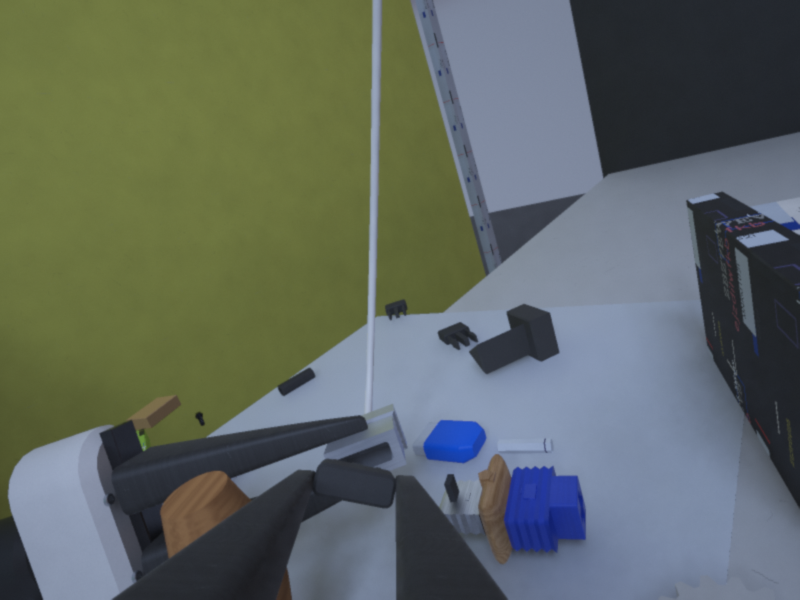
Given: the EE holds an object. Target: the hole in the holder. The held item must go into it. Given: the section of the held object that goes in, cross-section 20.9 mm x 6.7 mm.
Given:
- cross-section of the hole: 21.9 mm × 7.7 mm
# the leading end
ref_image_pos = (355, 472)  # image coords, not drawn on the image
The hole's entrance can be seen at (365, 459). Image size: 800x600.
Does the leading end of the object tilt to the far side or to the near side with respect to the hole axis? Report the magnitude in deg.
14° to the far side
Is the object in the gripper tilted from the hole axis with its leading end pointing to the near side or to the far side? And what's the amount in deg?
14° to the far side
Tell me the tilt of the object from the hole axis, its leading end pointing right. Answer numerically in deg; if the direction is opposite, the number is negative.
-1
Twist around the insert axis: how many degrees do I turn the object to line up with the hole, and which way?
32°, counterclockwise
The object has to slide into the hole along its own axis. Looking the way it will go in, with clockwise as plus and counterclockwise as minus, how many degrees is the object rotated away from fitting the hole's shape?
+32°
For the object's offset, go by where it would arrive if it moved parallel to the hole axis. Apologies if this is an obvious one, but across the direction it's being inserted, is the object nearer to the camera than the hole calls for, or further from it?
further
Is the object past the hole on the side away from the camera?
Yes
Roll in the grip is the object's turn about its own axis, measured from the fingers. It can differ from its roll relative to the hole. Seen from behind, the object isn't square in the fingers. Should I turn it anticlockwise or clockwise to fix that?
anticlockwise
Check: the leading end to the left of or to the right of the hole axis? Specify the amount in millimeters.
3 mm left
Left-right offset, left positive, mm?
3 mm
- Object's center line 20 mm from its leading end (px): (355, 478)
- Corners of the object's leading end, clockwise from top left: (333, 458), (381, 467), (377, 486), (329, 476)
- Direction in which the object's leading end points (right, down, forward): [-0.08, 0.24, 0.97]
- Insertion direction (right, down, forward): [-0.05, 0.00, 1.00]
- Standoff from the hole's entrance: 7 mm
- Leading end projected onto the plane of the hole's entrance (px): (356, 466)
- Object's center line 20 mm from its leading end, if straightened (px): (352, 493)
